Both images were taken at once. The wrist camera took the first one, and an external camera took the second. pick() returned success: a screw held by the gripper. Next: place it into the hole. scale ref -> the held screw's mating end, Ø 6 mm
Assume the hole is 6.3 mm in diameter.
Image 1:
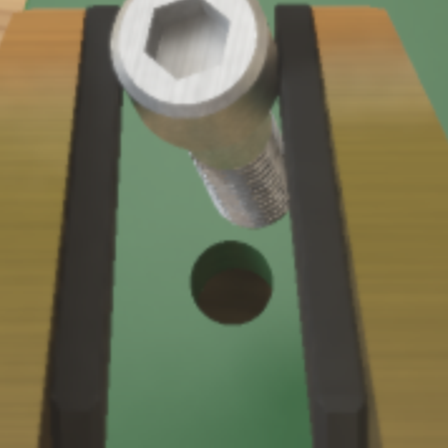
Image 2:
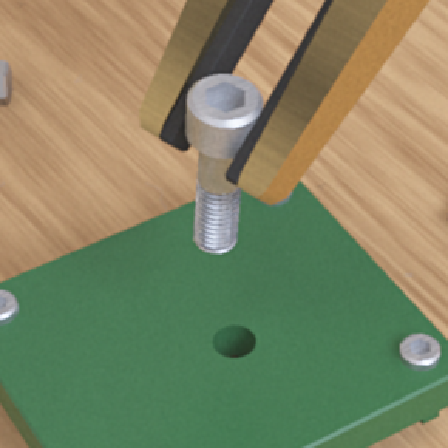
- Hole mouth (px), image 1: (231, 282)
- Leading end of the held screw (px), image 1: (254, 186)
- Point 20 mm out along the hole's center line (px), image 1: (211, 192)
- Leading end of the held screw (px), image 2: (215, 238)
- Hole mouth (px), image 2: (234, 341)
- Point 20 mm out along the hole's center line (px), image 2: (233, 243)
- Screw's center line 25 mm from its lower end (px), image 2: (225, 104)
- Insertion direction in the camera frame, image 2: [0.00, 0.67, 0.74]
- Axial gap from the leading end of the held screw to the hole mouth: 19.4 mm
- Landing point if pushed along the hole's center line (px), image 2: (217, 332)
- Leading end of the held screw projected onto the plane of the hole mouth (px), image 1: (269, 274)
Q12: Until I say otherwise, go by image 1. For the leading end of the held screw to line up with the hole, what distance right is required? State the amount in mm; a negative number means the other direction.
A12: -3.0
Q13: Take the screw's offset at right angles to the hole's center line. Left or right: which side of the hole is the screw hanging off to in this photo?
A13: right
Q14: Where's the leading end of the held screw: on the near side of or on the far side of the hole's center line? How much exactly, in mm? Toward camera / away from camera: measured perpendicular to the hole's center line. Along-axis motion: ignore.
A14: Far side, 0.1 mm
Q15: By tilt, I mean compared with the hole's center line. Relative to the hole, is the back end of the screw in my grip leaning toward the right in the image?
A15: No
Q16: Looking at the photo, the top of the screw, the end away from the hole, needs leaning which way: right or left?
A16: right
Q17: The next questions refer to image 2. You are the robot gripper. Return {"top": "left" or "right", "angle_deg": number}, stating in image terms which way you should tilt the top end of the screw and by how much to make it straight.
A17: {"top": "left", "angle_deg": 4}
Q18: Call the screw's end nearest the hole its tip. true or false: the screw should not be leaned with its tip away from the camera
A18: true
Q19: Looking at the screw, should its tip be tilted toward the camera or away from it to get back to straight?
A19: toward
